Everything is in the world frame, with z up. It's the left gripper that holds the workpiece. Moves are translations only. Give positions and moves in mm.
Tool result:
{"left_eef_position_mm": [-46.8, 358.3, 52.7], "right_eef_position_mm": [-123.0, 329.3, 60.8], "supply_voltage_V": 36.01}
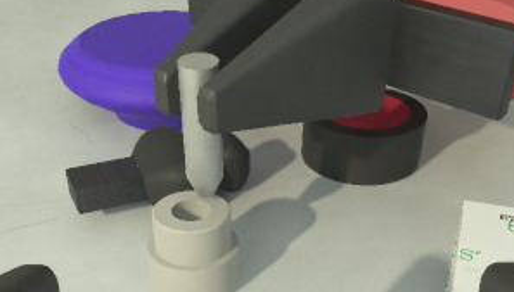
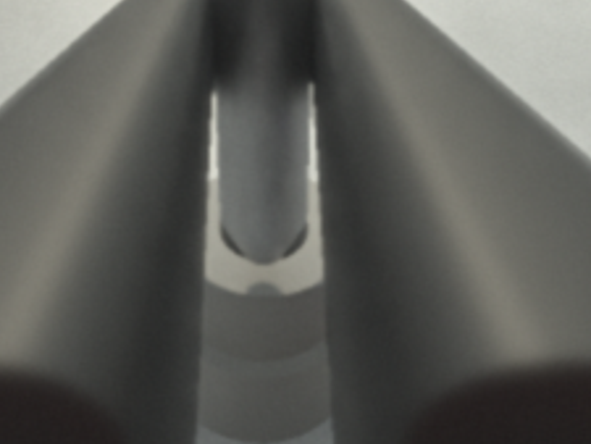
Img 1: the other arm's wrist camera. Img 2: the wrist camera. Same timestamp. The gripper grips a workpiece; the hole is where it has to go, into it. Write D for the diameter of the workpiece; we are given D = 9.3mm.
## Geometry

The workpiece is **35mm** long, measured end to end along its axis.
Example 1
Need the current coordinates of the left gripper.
[-46.8, 358.3, 52.7]
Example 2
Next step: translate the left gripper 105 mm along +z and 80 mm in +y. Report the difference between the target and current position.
[0.0, 80.0, 105.0]
